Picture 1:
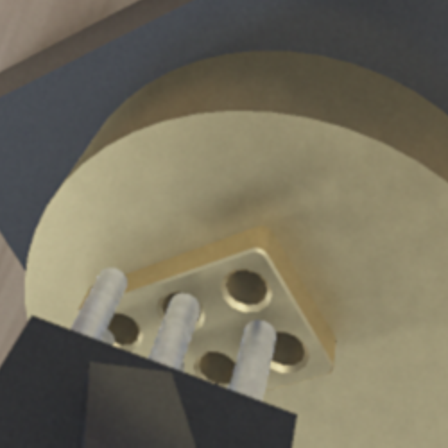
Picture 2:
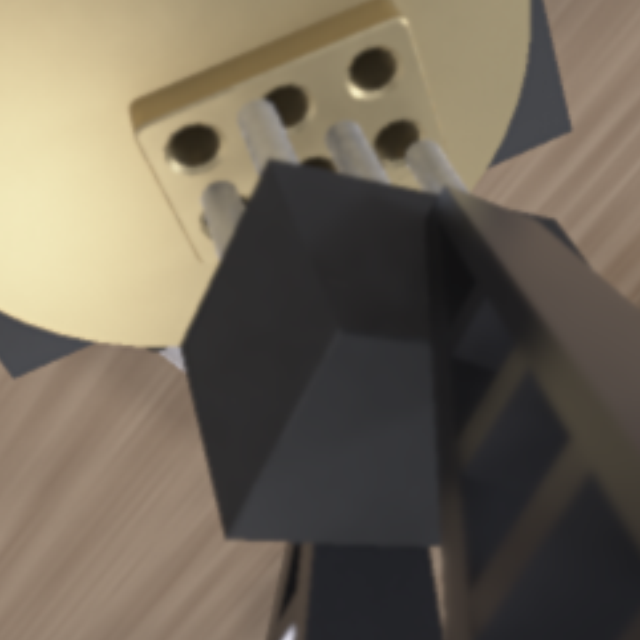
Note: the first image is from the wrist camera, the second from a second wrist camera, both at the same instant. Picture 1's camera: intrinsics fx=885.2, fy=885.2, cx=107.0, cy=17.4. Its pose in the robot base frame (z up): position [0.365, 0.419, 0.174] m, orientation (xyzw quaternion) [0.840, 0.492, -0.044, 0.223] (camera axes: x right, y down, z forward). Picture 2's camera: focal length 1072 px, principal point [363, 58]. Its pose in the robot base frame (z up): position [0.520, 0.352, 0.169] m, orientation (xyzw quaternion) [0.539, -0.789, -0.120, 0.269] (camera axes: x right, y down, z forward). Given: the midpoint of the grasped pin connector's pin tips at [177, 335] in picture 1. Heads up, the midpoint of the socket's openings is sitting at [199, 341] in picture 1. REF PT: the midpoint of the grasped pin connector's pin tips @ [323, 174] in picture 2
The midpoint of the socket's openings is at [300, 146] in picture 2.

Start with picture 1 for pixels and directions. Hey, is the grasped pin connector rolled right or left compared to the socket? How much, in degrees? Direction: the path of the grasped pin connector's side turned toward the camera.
Right, 42°
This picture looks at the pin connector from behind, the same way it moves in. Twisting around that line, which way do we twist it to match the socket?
Counterclockwise.
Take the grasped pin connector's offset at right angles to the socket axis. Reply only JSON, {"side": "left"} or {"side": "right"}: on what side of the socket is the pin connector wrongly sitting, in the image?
{"side": "left"}
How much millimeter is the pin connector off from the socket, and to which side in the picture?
3.5 mm to the left
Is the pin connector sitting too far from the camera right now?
No
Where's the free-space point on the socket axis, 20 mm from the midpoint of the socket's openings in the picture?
[170, 435]
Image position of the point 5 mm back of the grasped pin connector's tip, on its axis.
[170, 356]
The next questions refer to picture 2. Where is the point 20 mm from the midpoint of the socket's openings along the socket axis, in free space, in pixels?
[345, 244]
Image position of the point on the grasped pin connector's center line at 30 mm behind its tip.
[402, 340]
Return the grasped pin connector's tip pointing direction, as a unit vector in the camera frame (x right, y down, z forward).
[-0.31, -0.49, 0.82]
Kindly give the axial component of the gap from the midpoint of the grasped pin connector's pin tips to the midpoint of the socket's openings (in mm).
2.5 mm
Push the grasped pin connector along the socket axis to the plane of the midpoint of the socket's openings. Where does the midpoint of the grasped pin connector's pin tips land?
[318, 163]
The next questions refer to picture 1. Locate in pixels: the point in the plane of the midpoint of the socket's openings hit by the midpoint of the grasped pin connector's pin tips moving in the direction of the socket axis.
[181, 325]
